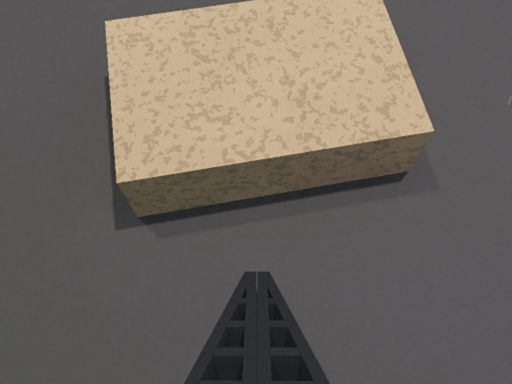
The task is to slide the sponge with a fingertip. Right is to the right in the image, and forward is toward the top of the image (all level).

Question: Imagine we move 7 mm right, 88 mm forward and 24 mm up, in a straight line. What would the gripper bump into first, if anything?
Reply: The sponge

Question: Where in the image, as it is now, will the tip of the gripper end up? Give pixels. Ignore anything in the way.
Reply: [279, 1]

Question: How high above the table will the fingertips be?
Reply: 32 mm
